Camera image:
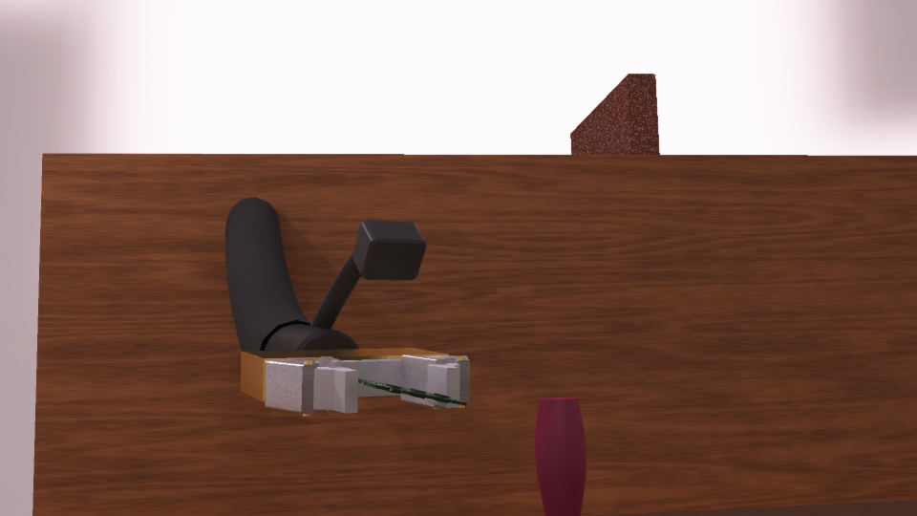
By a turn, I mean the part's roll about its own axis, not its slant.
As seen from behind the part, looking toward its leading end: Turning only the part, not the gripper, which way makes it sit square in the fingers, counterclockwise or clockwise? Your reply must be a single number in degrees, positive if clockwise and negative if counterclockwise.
+12
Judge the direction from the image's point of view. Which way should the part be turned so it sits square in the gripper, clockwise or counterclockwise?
Counterclockwise
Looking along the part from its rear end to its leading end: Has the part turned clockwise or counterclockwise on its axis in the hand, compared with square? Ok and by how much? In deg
Counterclockwise, 12°
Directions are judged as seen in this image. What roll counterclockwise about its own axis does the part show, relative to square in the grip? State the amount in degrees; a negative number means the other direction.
-12
